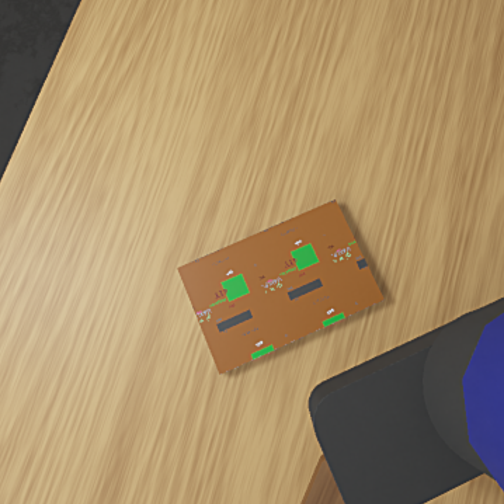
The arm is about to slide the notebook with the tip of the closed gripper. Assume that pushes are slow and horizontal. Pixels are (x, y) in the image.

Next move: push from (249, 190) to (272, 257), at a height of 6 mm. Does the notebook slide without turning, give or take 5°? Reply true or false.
true
